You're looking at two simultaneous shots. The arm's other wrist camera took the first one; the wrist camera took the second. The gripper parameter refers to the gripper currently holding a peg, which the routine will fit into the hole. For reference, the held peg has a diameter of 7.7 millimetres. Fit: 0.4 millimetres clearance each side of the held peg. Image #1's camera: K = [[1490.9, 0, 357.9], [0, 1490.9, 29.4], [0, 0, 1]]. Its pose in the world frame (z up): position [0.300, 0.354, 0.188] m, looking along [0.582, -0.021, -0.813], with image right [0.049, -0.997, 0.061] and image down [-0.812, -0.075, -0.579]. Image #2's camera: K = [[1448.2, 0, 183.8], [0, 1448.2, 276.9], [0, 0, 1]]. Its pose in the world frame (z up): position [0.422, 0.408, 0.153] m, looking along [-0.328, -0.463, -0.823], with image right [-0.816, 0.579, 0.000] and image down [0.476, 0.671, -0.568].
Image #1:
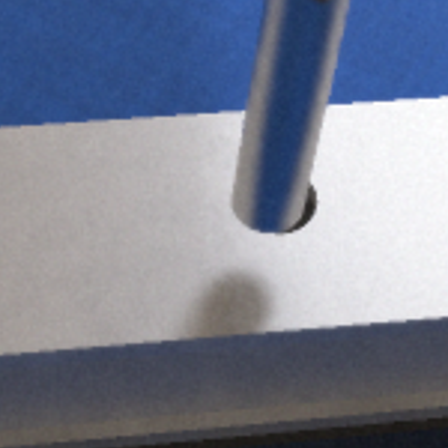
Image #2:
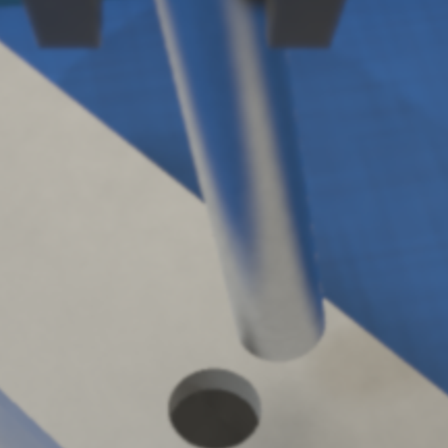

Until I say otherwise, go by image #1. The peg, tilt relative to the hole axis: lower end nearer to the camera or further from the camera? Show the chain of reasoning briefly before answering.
If it were straight, the peg would be seen about 29° from end-on
It's seen about 36° from end-on
Its upper end leans 36 - 29 = 7° further from the camera, so its lower end points nearer to the camera
Final answer: Nearer
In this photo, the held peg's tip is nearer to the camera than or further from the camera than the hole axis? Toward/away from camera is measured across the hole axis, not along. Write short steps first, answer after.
Image #1: lower end at (266, 207), hole at (280, 200)
Image #2: lower end at (281, 328), hole at (214, 408)
Let g be the gap along the axis, d the offset away from image #1's camera, and s the offset to the right in image #1
s ≈ -1.4 mm
In image #1 it looks -0.8 mm out along the axis: 0.48 g + 0.88 d + 0.01 s = -0.8
In image #2 it looks 7.1 mm out along the axis: 0.49 g - 0.57 d + 0.66 s = 7.1
Solving: g = 9.4 mm, d = -6.0 mm
Final answer: Nearer
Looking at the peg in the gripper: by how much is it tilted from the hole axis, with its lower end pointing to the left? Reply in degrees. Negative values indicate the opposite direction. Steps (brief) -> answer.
Lower end at (266, 207)
30 mm back along its center line: (303, 16)
If it were straight, that would be at (270, 46)
The difference has a component of 32.5 px to the right
At about 11.05 px/mm, that's 32.5 / 11.05 = 2.9 mm
Its upper end leans asin(2.9 / 30) = 6° that way, so its lower end points to the left
Final answer: 6
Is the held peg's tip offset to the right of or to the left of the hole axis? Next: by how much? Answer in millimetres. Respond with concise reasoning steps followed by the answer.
Lower end at (266, 207), hole at (280, 200)
Gap along the axis ≈ 9.3 mm
Pushed straight in, it lands at (265, 248)
Its miss has a component of 12.8 px to the left
Scale that way ≈ 8.91 px/mm
Offset = 12.8 / 8.91 = 1.4 mm
Final answer: Left, 1.4 mm
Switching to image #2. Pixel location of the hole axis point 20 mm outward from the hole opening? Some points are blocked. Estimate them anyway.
(219, 283)
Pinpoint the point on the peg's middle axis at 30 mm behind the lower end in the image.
(236, 96)
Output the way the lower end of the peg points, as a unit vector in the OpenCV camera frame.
[0.16, 0.56, 0.81]
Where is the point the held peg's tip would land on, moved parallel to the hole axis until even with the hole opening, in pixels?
(276, 383)
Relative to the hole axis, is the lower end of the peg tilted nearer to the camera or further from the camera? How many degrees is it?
Further, 1°
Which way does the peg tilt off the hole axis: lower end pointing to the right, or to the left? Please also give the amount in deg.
Right, 9°
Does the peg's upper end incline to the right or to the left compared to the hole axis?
Left
